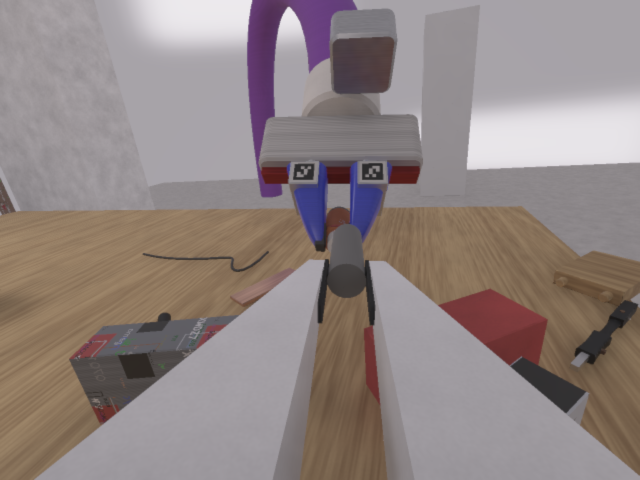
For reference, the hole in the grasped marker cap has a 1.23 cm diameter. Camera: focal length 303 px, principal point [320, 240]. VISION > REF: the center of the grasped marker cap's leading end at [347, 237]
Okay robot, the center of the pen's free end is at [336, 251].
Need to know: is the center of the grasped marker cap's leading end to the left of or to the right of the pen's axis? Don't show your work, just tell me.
right
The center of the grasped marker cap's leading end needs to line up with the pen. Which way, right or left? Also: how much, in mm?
5.5 mm left
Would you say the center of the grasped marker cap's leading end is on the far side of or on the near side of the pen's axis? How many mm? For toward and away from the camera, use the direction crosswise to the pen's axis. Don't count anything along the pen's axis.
8.8 mm to the near side
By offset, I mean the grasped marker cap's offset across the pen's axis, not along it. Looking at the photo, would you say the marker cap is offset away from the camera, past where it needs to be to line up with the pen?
No
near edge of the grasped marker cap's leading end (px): [348, 223]
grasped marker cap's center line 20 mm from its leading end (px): [346, 252]
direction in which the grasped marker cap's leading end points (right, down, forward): [0.09, -0.36, 0.93]
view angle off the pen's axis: 23 degrees
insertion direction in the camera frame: [0.09, -0.36, 0.93]
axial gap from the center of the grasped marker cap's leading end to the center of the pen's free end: 0.5 mm
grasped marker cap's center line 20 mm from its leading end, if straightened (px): [346, 252]
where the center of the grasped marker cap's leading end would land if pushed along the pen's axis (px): [347, 236]
